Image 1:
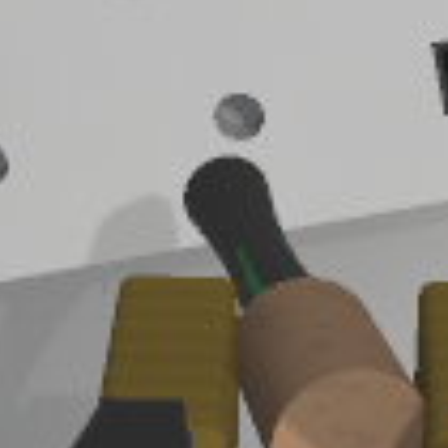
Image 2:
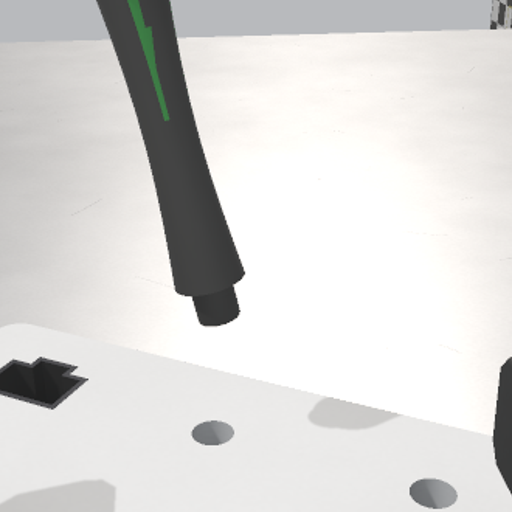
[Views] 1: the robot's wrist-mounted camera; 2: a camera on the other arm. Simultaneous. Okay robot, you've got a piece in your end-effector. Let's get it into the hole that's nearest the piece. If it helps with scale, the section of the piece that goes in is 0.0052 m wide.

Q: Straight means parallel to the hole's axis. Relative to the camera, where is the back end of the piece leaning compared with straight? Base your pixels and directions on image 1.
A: Toward the camera
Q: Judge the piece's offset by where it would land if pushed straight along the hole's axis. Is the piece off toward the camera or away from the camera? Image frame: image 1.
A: away from the camera
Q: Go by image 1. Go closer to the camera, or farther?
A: Closer.
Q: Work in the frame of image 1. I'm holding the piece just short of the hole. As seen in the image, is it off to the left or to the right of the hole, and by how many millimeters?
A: To the left, 1 mm
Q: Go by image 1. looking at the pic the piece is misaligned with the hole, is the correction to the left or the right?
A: to the right
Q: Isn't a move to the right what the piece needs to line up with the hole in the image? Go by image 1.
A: Yes
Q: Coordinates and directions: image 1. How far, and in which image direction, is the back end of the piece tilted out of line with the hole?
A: 12° to the right
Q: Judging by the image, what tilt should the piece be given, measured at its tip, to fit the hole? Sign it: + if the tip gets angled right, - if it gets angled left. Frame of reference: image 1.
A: 12°
